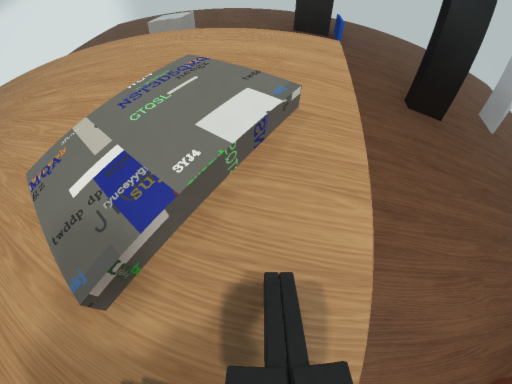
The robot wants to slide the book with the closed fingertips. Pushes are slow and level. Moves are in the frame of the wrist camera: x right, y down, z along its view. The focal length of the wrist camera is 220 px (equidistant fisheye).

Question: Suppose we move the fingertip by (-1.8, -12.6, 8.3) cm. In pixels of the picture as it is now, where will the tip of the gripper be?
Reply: (246, 92)

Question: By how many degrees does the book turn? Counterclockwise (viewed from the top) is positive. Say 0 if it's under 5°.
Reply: 22

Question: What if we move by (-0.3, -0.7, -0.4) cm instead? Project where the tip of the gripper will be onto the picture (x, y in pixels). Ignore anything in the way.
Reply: (271, 267)

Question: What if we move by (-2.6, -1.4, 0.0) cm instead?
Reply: (220, 249)

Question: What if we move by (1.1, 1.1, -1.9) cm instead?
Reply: (309, 319)
